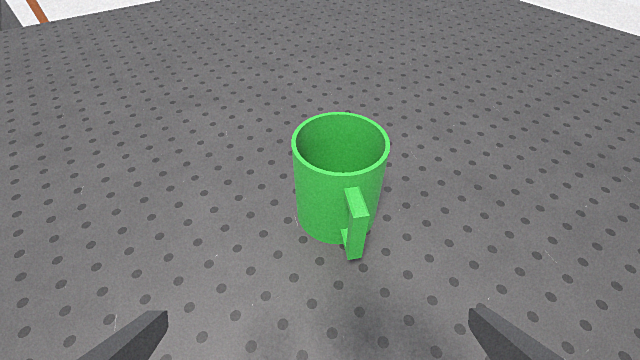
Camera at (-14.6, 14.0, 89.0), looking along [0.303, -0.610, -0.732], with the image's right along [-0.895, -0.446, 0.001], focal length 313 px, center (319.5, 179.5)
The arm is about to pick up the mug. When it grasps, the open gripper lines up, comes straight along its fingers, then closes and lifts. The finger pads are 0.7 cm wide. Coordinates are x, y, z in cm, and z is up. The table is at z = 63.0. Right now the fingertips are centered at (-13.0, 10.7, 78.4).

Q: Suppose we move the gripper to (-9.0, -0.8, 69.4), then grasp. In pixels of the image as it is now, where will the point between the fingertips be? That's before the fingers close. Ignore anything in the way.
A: (339, 202)

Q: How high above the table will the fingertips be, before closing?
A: 6.4 cm

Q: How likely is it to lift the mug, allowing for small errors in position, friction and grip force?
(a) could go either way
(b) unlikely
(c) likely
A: c
